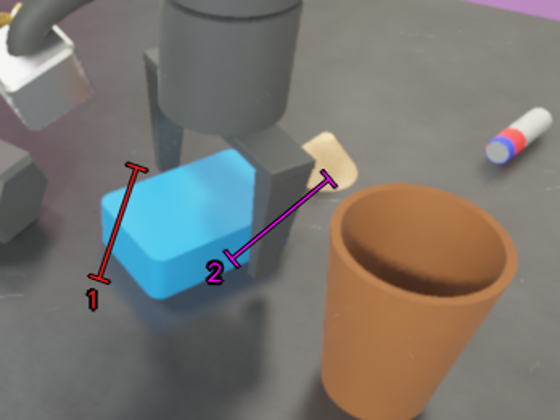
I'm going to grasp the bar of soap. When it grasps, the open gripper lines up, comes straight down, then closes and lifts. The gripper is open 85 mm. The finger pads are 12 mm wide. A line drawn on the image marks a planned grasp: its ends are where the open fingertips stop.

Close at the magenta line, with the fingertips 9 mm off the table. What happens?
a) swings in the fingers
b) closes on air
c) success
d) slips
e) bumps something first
e
